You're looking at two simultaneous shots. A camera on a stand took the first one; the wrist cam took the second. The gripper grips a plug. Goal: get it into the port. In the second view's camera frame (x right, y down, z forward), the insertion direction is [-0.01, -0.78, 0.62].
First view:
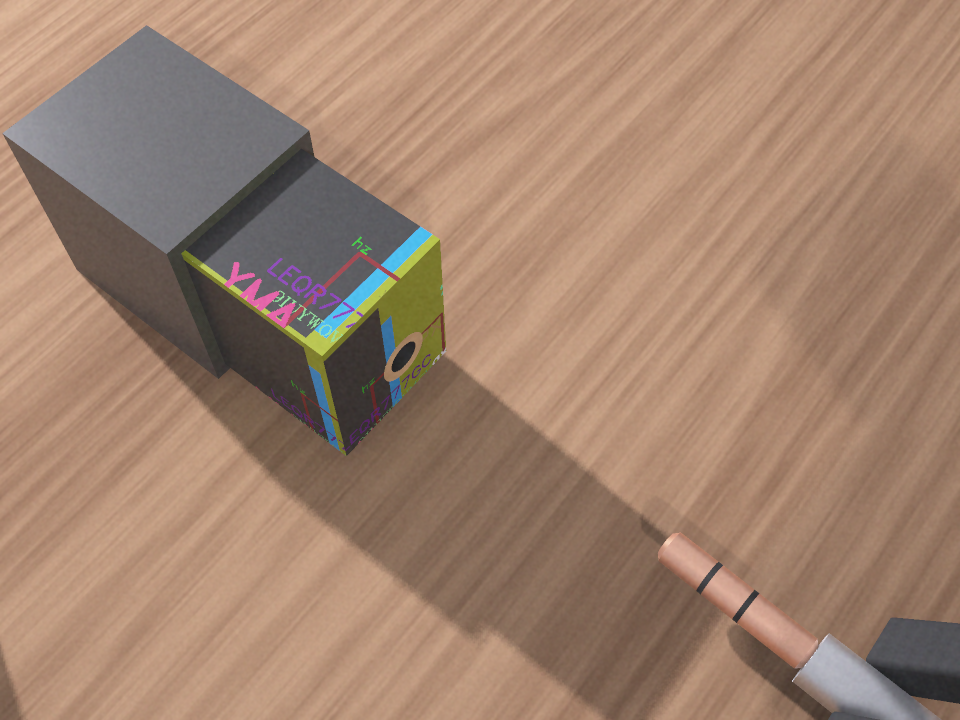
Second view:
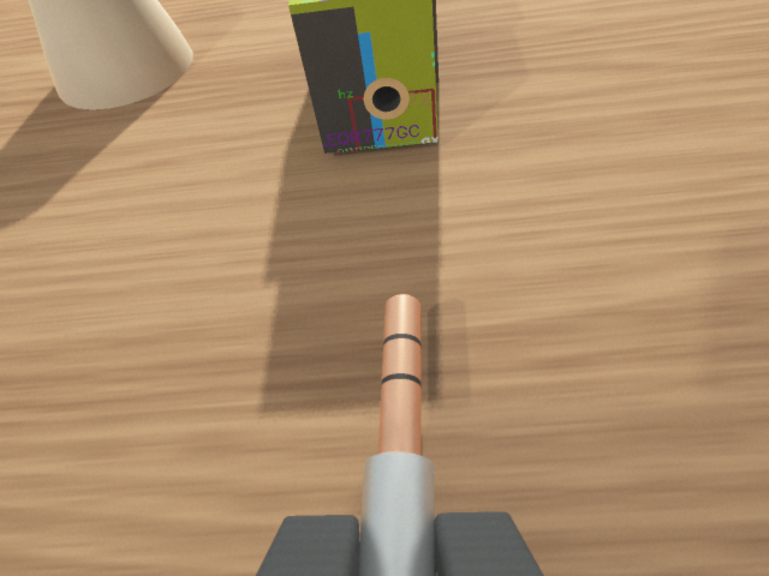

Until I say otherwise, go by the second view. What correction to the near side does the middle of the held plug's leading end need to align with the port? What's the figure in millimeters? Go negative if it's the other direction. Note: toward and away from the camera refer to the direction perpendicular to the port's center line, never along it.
4.4

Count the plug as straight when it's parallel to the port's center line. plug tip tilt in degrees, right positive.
3

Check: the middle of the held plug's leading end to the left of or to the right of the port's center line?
right

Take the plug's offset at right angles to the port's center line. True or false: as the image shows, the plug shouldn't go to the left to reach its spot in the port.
False
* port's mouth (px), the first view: (403, 356)
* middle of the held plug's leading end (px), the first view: (665, 543)
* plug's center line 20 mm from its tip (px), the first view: (760, 617)
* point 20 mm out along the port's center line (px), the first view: (486, 415)
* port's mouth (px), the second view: (386, 99)
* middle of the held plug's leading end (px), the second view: (403, 301)
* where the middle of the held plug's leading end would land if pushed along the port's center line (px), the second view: (395, 115)
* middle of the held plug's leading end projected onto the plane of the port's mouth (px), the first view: (410, 362)
